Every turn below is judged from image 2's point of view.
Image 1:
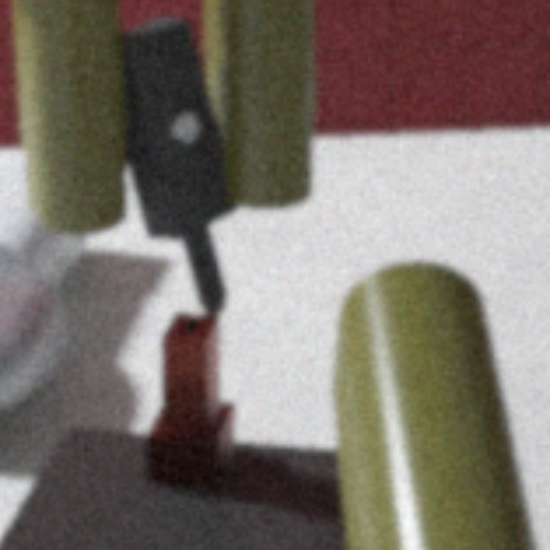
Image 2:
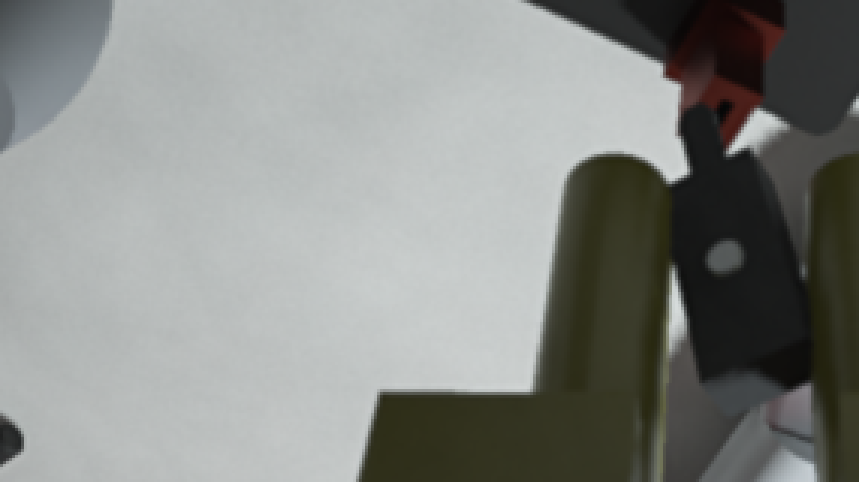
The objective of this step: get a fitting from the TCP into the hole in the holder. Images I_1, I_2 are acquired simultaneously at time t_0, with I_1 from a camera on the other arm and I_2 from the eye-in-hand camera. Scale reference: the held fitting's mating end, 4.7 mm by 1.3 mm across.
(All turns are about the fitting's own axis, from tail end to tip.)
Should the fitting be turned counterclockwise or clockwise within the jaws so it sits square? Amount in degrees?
Clockwise, 24°
